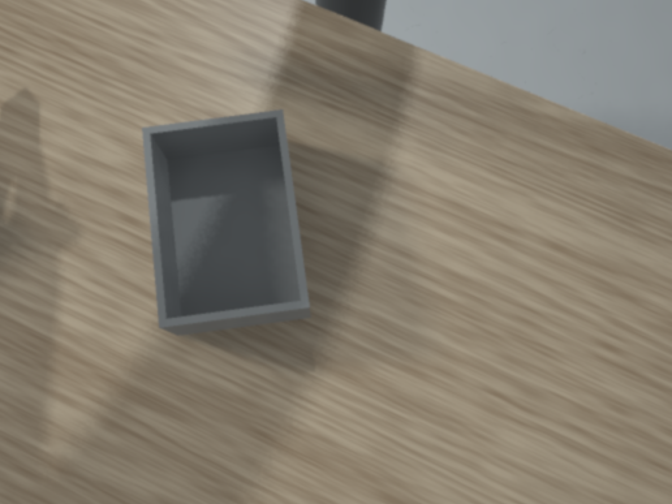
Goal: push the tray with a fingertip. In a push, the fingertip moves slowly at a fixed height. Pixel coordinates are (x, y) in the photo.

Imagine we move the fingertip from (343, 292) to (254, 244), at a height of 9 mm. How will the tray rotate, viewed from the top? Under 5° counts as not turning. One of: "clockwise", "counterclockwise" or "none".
clockwise
